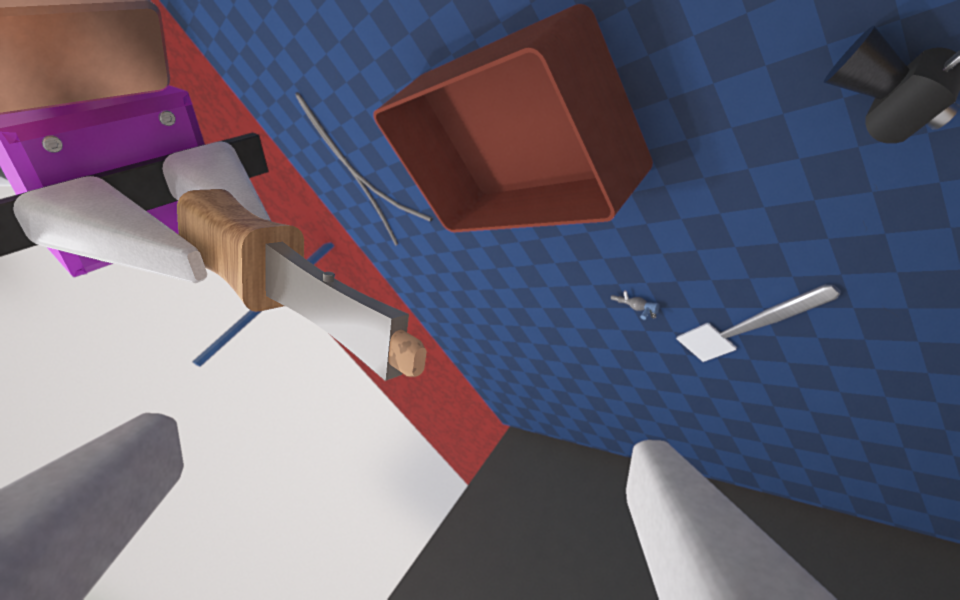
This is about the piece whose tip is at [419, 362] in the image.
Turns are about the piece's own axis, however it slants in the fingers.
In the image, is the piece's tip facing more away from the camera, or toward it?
Toward
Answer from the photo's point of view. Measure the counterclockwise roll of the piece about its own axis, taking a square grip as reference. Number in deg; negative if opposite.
-15
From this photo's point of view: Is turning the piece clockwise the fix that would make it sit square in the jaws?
No
